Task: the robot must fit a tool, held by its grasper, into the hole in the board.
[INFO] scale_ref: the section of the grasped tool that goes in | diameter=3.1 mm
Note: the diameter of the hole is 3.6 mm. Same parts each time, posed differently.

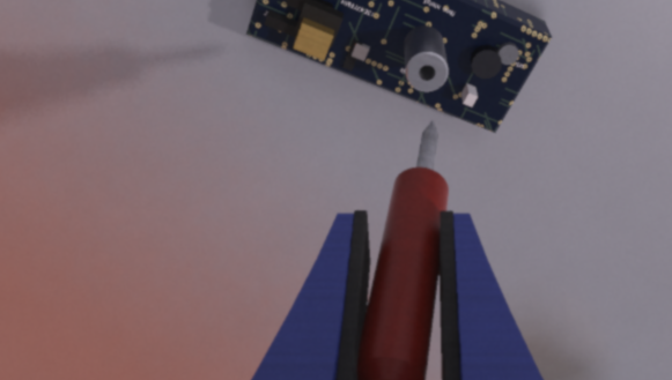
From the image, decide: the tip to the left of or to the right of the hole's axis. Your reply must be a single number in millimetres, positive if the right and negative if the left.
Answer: -0.1

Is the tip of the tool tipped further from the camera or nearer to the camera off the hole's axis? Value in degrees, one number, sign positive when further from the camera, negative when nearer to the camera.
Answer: -3
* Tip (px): (432, 121)
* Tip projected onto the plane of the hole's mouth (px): (426, 73)
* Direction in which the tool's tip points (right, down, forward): [0.10, -0.70, 0.71]
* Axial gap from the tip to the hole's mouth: 20.8 mm

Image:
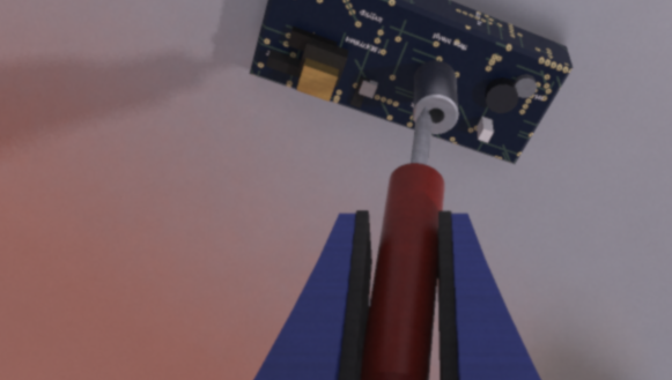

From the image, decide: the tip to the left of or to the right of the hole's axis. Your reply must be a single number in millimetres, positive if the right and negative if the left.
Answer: -1.9

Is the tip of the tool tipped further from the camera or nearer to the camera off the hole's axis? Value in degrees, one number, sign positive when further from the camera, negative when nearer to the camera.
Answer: -6
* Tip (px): (425, 107)
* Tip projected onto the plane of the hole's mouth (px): (425, 89)
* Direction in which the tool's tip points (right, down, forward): [0.07, -0.76, 0.64]
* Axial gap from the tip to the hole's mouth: 6.9 mm

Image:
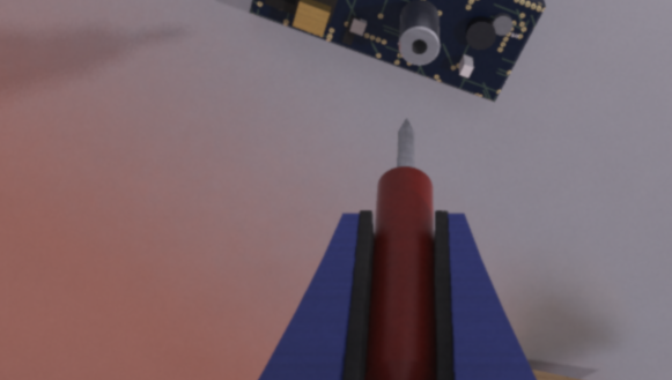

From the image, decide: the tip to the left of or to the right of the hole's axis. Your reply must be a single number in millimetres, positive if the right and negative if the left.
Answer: -2.3

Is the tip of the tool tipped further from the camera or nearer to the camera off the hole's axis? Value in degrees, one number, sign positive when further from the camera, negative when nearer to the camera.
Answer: -1
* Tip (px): (406, 119)
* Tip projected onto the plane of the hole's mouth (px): (408, 47)
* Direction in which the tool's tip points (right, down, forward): [0.00, -0.71, 0.70]
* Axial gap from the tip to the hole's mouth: 29.3 mm

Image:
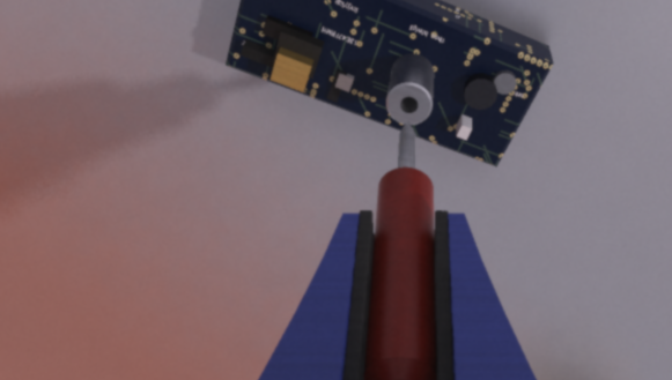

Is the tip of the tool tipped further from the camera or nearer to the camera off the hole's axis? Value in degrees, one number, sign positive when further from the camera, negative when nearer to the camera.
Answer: -4
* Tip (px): (407, 122)
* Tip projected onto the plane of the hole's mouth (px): (409, 110)
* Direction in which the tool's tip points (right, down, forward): [0.00, -0.70, 0.72]
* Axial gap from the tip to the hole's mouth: 5.0 mm

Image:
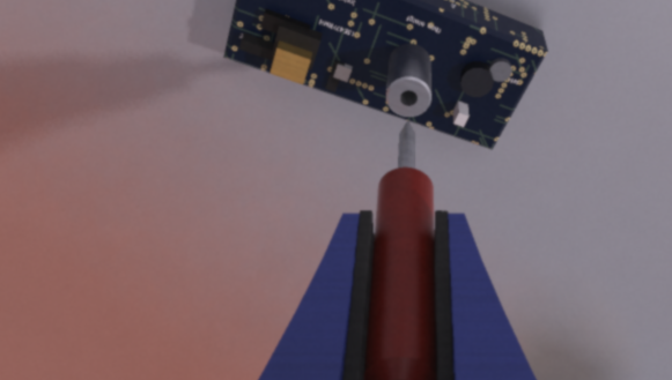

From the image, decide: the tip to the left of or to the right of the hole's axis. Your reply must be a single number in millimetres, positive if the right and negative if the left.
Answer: 0.0

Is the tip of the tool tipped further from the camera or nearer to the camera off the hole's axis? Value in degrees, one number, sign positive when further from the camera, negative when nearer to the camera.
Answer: 0
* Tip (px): (407, 122)
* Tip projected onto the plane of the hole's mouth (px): (408, 98)
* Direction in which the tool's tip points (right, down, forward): [0.00, -0.70, 0.72]
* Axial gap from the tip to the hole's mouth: 8.7 mm
